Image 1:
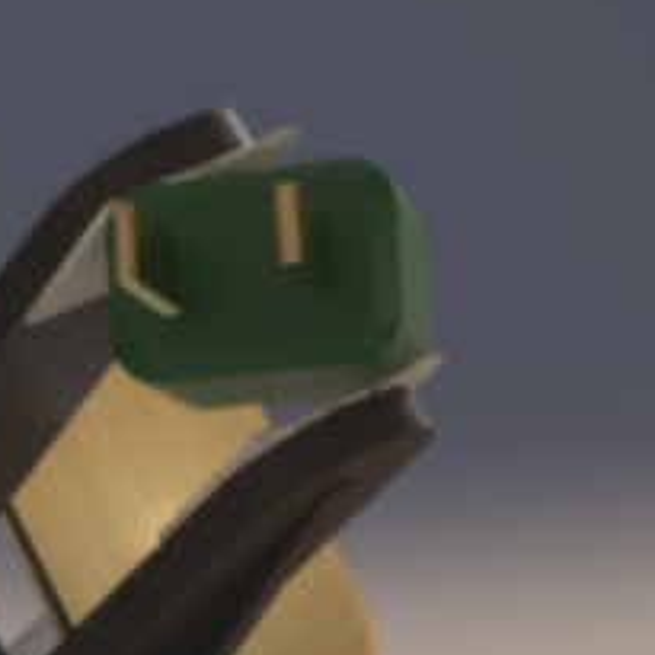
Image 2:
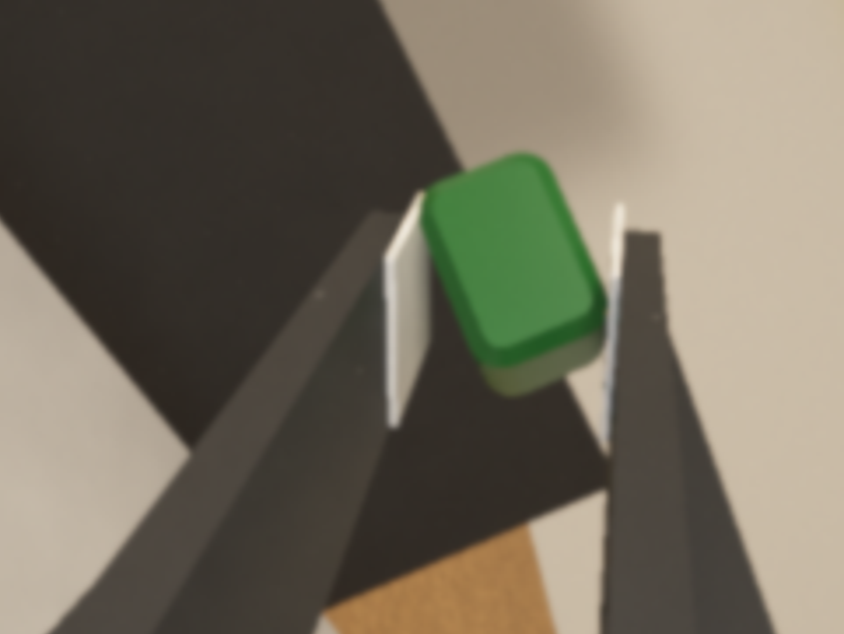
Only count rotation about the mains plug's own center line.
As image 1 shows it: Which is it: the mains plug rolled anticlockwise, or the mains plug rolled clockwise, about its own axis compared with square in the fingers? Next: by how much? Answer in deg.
27 deg clockwise

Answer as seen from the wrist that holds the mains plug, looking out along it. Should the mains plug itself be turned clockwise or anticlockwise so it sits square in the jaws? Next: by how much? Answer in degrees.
27 deg clockwise

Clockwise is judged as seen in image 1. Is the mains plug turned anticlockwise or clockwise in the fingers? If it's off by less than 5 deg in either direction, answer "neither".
clockwise

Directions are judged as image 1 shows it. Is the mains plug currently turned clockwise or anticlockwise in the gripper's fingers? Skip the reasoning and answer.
clockwise
